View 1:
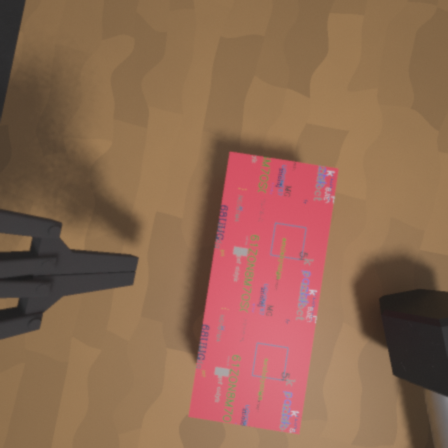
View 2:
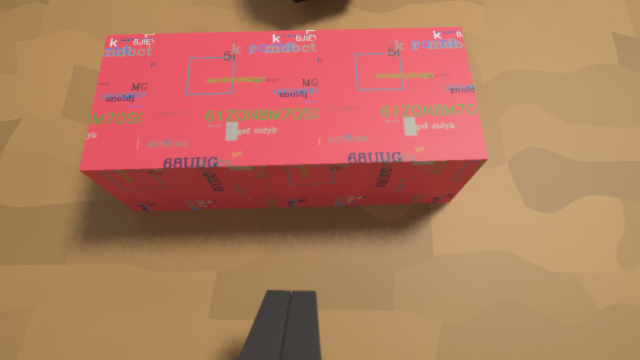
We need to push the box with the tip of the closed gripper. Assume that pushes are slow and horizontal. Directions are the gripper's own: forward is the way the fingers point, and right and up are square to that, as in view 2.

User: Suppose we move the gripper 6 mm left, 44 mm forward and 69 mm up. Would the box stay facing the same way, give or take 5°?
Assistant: Yes.

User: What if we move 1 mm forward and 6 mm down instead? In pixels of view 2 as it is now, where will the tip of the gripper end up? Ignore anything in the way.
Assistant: [291, 317]

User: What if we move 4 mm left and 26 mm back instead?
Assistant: [271, 345]

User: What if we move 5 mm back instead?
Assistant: [290, 309]

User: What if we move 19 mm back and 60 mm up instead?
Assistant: [286, 135]
